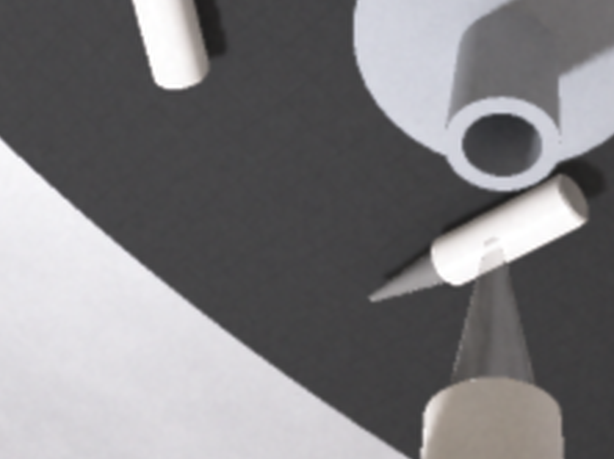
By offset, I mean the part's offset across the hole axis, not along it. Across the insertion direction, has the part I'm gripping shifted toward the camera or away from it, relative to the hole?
It has shifted toward the camera.
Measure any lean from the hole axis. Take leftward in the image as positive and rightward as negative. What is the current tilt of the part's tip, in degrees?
3°
